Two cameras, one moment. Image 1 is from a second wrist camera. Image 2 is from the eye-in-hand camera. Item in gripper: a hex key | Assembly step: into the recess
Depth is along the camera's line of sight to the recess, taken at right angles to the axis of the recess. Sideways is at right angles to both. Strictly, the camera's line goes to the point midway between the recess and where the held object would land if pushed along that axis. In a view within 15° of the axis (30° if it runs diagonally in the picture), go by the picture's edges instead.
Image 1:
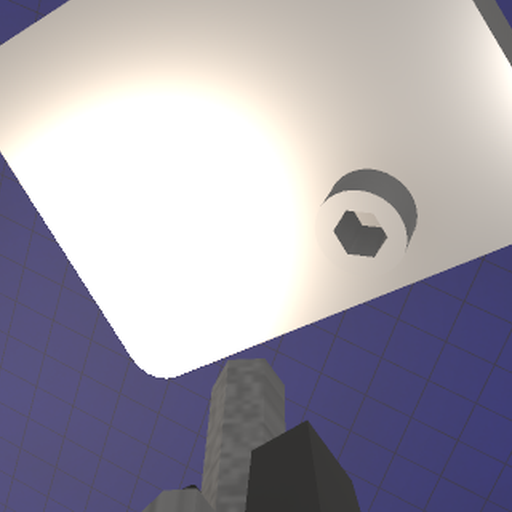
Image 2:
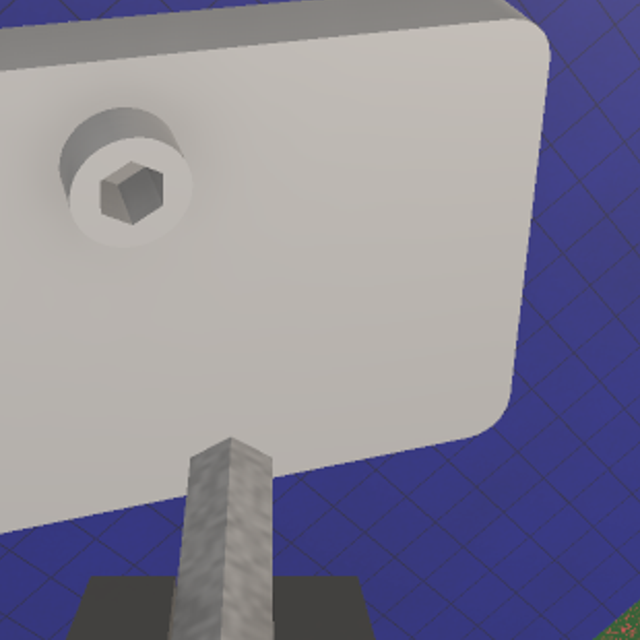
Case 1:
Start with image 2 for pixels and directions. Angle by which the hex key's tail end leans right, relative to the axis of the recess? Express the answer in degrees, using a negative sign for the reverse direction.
-14
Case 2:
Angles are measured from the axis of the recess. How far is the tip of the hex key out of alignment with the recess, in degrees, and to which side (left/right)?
14 degrees, right
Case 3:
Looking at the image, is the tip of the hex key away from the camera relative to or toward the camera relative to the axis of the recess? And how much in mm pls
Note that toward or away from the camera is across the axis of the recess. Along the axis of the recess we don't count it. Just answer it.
away, 4 mm
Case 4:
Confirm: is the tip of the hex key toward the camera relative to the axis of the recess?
no
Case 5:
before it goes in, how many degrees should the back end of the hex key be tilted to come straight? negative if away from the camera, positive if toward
-13°
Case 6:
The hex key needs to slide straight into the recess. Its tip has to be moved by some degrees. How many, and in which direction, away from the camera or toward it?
13 degrees, toward the camera.
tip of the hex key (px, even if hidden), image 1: (248, 384)
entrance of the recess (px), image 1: (360, 233)
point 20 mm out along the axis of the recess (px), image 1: (325, 300)
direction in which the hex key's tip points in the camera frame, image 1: [0.00, -0.25, 0.97]
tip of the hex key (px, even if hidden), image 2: (231, 474)
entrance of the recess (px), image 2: (131, 193)
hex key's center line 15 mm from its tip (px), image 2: (226, 590)
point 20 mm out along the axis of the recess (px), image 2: (168, 286)
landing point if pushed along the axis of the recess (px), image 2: (134, 221)
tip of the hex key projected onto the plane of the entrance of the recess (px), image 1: (346, 213)
